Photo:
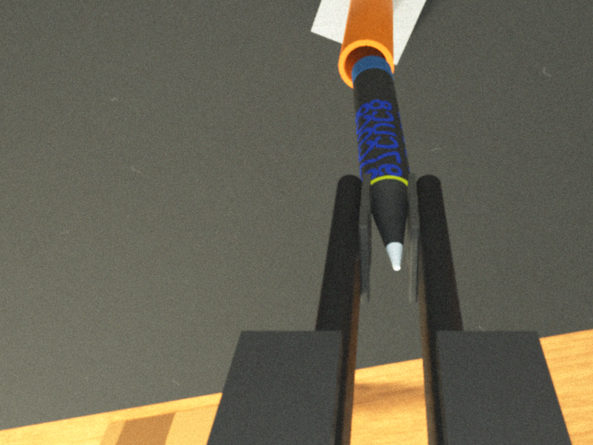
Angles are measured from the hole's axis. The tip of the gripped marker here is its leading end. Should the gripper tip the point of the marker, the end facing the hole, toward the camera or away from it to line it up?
Away from it

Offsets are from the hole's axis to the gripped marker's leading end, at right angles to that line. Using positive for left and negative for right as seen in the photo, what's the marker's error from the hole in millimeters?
-2.1 mm

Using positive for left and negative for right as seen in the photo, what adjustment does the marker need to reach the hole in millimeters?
+2.1 mm

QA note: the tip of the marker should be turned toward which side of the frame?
Right

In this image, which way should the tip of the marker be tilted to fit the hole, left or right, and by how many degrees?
Right, 6.0 degrees

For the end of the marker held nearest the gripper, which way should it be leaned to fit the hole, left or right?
left

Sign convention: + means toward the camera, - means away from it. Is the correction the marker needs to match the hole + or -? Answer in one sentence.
The correction is -.

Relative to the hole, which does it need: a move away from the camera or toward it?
away

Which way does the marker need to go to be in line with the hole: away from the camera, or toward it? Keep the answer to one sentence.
It needs to go away from the camera.
